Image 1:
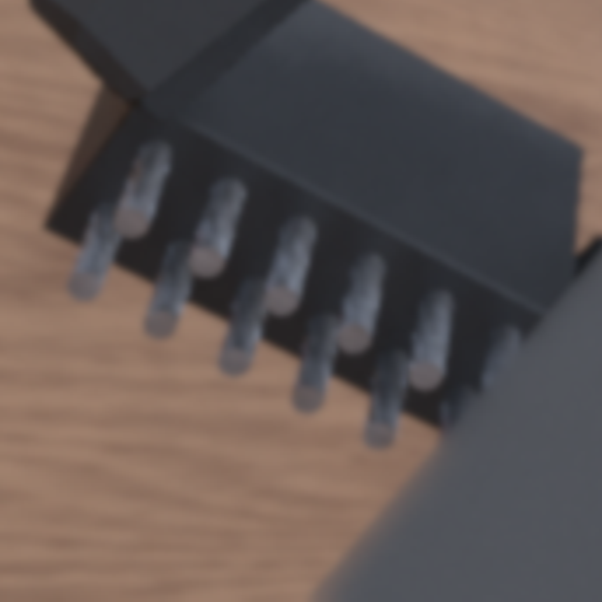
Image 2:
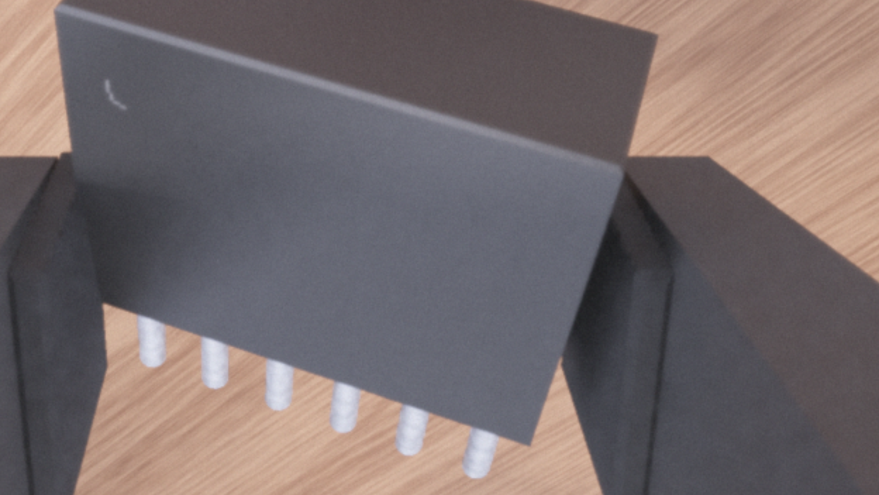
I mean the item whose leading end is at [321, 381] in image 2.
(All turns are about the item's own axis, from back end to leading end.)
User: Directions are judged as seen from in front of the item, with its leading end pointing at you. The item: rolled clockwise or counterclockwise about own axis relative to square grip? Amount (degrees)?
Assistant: 20 degrees counterclockwise
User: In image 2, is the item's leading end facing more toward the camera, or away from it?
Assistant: away
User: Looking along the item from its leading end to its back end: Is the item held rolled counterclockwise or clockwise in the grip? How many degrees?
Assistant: 20 degrees counterclockwise
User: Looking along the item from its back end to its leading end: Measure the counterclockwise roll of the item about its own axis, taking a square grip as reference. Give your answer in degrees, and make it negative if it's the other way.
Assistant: -20
